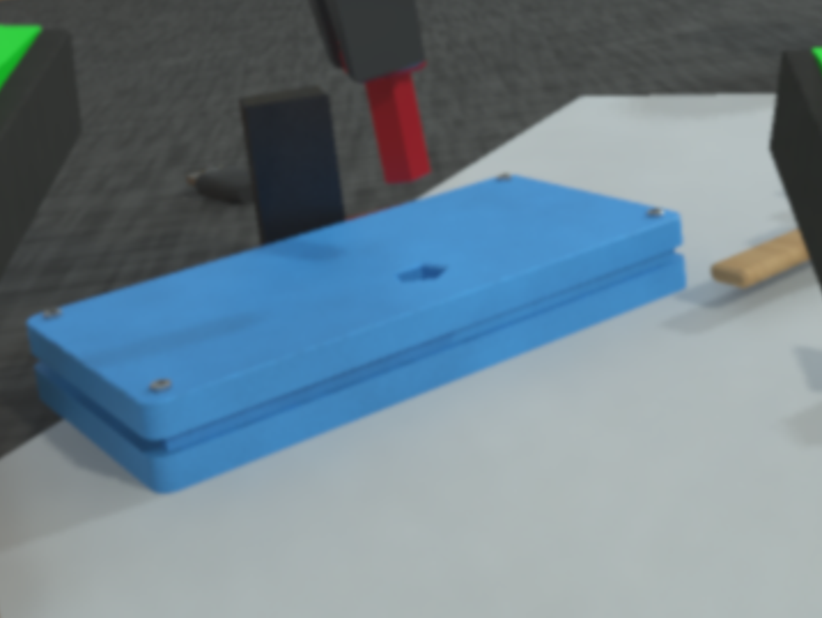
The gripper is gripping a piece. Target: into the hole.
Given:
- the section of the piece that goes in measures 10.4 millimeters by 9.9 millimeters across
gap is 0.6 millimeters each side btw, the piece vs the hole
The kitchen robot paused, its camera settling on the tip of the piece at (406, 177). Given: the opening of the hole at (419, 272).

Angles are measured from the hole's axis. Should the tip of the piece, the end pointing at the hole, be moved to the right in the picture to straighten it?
No
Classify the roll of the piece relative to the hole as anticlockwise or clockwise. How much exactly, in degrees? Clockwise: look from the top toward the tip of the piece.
clockwise, 20 degrees
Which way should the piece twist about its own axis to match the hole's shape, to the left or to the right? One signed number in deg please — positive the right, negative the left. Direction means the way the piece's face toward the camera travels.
20
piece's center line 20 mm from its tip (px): (389, 91)
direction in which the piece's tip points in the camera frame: [0.18, 0.96, 0.20]
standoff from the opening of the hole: 22.1 mm
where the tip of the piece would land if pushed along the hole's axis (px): (418, 272)
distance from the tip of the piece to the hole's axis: 0.2 mm
